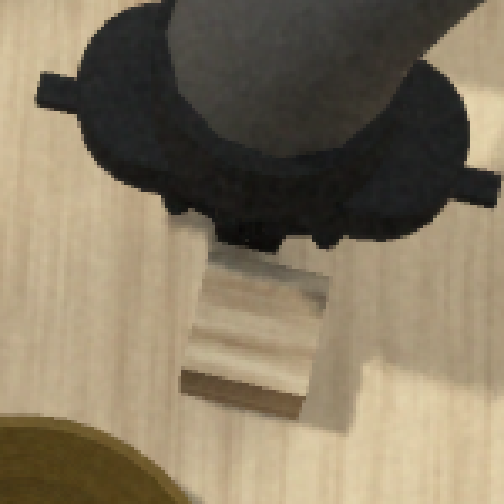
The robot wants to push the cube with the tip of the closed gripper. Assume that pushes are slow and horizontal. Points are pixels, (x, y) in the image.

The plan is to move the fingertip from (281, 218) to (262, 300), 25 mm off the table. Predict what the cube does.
It slides along with almost no turn.
